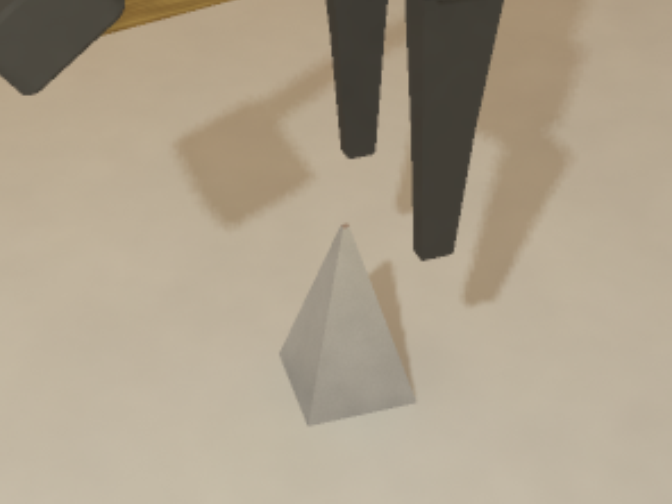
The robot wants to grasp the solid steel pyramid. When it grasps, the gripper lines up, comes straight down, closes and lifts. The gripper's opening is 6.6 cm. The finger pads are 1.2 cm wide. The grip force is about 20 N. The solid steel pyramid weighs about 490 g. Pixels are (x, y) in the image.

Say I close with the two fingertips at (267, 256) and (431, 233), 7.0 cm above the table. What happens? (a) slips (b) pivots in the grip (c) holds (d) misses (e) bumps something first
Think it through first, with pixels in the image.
Way in: clear.
The fingers overlap it by 0.9 cm from their tips.
Width at the pads: 0.8 cm
Once gripped, the pads press on it about 15° from head-on.
Weight: about 490 g
Center of mass: (345, 340), 0.0 cm horizontally from the middle of where it's gripped
The pads can hold that.
Answer: c
